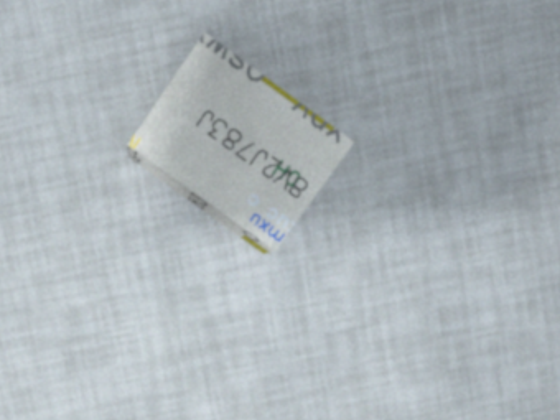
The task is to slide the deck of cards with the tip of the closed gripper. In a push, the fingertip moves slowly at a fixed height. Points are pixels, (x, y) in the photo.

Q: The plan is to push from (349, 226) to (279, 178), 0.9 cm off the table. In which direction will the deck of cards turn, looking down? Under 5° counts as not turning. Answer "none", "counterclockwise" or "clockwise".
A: none

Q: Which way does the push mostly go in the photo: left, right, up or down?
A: left
